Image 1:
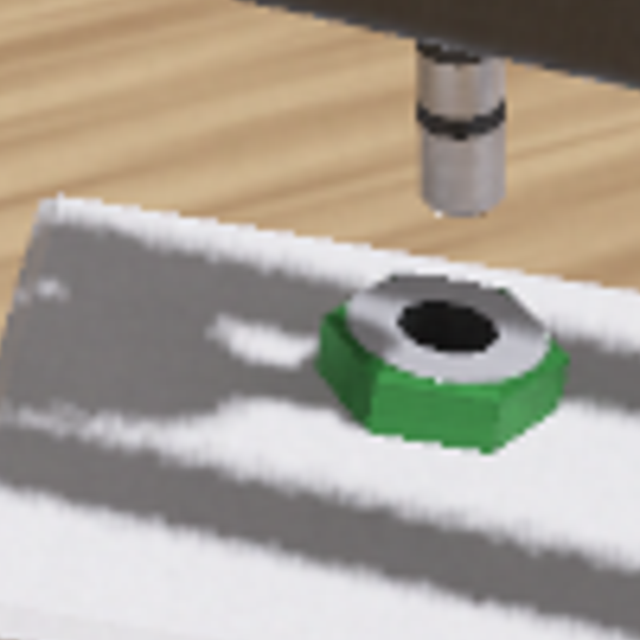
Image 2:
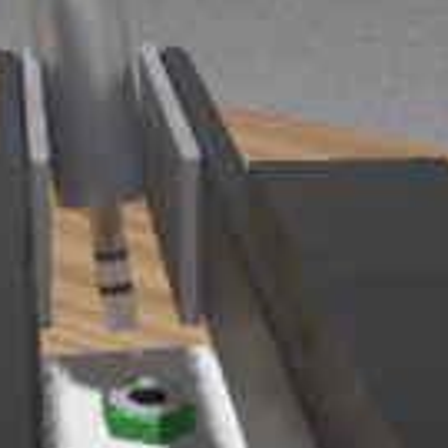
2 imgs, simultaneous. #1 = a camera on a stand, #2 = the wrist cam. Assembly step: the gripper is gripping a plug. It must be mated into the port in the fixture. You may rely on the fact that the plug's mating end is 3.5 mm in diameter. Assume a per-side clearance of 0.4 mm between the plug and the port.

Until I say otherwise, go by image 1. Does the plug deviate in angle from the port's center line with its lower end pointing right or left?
right
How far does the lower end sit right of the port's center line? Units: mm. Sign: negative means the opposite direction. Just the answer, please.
-0.3
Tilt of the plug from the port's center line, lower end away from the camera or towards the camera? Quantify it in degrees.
away, 6°
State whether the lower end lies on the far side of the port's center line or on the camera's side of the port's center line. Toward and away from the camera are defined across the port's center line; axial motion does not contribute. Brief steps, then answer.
Image 1: lower end at [462, 201], port at [447, 328]
Image 2: lower end at [121, 330], port at [147, 396]
Let g be the gap along the axis, d the offset away from image 1's camera, and s the offset to the right in image 1
s ≈ -0.3 mm
In image 1 it looks 5.2 mm out along the axis: 0.86 g + 0.51 d = 5.2
In image 2 it looks -2.7 mm across the axis (right is positive): 0.98 d + 0.2 s = -2.7
Solving: g = 7.6 mm, d = -2.7 mm
Answer: camera's side
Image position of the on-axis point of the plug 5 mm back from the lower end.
[460, 97]
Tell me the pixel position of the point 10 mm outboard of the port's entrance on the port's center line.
[485, 118]
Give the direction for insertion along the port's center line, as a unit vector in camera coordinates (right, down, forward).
[-0.12, 0.86, 0.50]
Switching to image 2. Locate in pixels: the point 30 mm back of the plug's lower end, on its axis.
[80, 45]
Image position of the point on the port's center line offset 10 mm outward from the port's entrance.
[147, 307]
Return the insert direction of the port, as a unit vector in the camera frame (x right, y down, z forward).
[0.02, 0.98, 0.20]
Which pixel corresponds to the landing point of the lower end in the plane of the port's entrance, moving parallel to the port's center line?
[122, 397]
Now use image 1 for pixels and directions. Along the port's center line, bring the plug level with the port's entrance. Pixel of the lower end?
[434, 360]
